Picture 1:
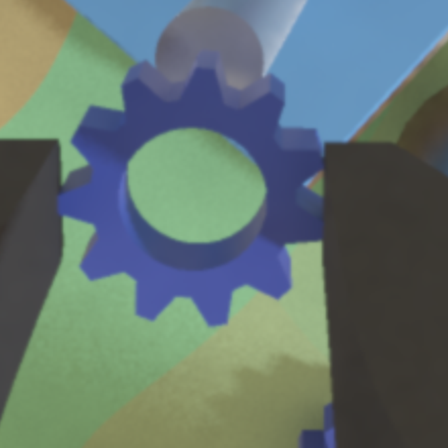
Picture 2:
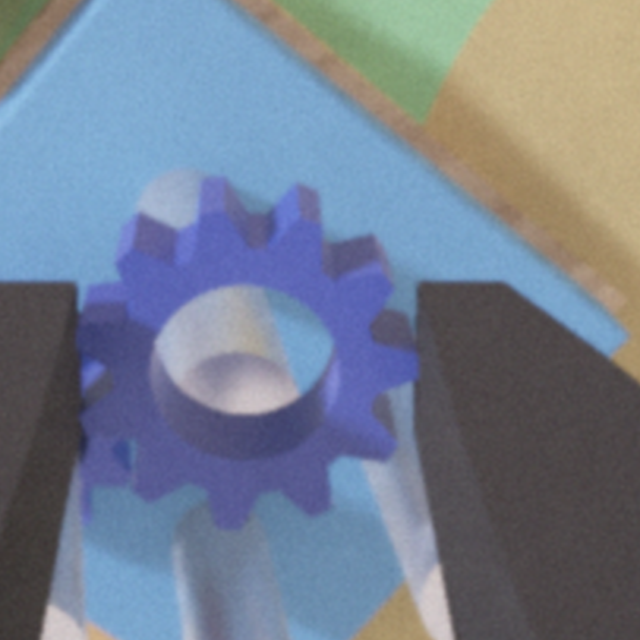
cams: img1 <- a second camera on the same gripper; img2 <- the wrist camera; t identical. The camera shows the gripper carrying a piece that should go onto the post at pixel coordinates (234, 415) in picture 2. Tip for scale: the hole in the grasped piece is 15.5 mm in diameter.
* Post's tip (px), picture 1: (209, 61)
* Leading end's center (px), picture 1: (197, 175)
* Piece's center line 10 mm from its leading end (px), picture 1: (192, 200)
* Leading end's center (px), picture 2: (245, 331)
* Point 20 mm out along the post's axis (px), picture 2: (257, 508)
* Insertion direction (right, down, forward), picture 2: [-0.10, -0.33, 0.94]
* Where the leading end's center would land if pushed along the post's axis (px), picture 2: (235, 300)
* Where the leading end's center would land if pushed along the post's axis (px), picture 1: (208, 157)
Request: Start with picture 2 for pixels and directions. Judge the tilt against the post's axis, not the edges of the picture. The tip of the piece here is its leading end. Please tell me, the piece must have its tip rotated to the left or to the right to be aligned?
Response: To the left.
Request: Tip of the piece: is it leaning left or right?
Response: Right.
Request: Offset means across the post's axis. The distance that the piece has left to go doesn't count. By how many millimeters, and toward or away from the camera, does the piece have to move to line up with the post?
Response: 10.9 mm away from the camera.
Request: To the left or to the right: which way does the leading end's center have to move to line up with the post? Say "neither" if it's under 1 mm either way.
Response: Left
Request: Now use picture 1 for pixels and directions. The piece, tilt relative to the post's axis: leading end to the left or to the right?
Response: Left
